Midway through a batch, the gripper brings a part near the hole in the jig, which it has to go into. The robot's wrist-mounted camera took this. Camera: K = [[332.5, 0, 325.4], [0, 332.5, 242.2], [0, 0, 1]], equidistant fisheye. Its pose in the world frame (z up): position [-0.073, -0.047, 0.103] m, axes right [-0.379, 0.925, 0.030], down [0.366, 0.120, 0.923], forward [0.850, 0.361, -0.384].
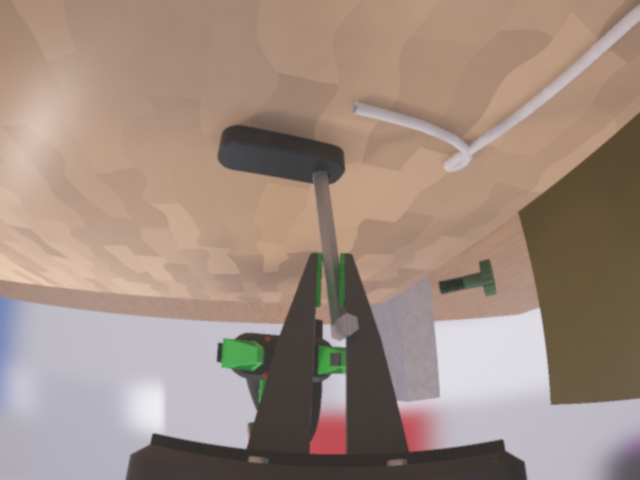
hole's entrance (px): (322, 176)
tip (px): (319, 173)
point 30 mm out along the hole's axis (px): (324, 231)
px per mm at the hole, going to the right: 2.0
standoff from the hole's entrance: 0.0005 m
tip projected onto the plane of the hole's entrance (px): (319, 173)
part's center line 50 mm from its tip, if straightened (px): (322, 272)

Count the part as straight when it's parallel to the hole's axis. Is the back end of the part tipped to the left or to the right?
right

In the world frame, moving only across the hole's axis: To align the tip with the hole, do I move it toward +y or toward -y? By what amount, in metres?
+y, 0.0024 m

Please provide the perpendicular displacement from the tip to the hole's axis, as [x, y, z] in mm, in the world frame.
[2.0, 2.4, 0.0]

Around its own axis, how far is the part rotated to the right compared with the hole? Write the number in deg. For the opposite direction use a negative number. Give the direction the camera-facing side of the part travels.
-19

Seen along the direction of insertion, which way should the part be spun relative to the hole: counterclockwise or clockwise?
It should be spun clockwise.

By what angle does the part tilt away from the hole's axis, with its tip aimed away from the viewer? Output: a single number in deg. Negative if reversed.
-2

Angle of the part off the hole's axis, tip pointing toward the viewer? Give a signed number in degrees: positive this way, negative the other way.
+2

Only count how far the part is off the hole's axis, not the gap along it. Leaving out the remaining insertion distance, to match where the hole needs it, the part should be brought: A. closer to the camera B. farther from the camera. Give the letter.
B

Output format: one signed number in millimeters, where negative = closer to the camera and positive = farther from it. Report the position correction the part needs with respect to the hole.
2.7

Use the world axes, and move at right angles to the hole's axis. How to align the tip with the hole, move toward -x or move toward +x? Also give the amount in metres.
+x, 0.0020 m

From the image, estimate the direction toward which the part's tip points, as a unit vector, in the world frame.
[0.00, -0.09, -1.00]
